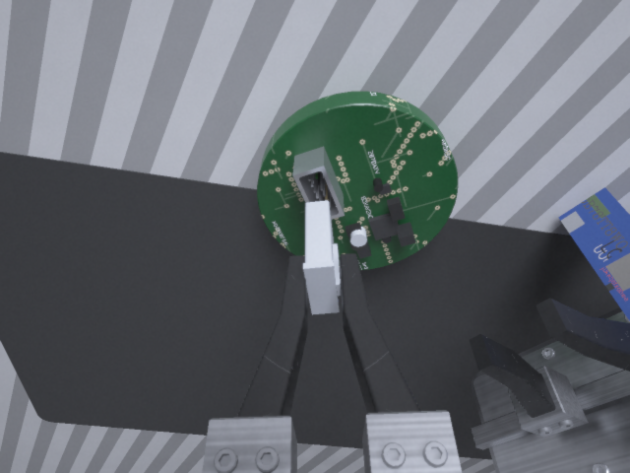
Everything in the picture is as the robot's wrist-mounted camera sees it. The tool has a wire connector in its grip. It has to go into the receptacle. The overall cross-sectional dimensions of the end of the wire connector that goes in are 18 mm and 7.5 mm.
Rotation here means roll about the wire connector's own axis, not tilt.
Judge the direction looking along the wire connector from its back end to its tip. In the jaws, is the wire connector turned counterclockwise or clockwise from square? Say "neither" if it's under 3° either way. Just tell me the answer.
Counterclockwise
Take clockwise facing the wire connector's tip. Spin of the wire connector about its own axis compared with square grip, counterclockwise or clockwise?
Clockwise
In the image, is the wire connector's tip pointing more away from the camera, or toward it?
Away
